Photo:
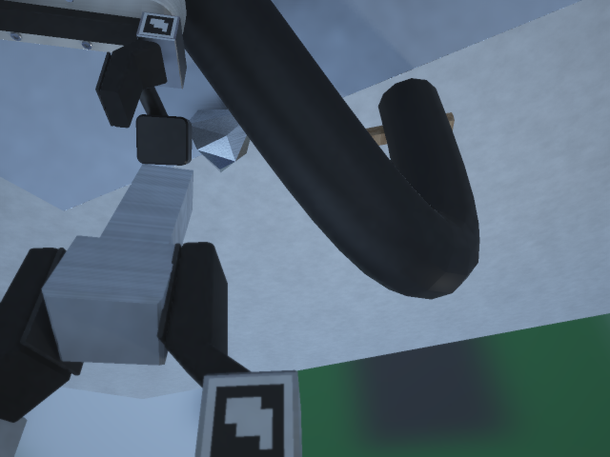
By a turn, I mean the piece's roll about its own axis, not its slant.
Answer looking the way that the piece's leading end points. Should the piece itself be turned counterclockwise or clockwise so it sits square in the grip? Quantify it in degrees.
12° counterclockwise

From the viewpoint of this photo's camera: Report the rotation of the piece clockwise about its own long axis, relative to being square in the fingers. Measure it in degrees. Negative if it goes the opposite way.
12
